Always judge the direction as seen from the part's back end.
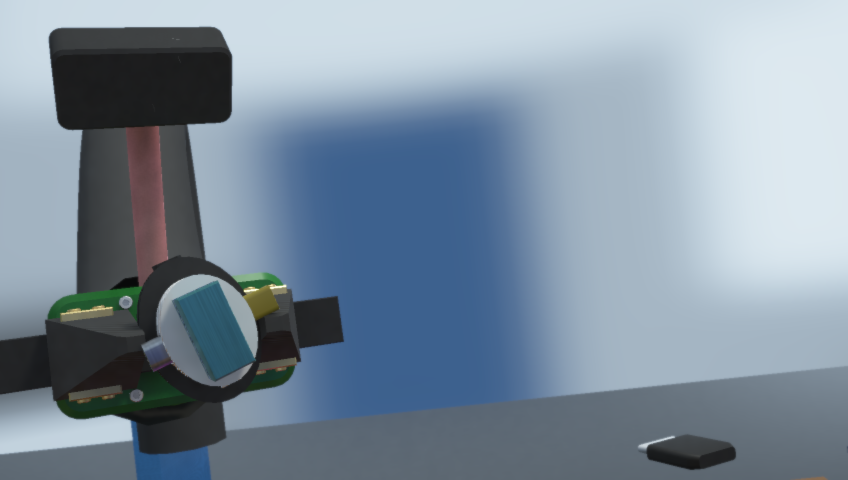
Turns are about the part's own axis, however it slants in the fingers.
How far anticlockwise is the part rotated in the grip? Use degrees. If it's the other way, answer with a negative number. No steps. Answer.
-18.2
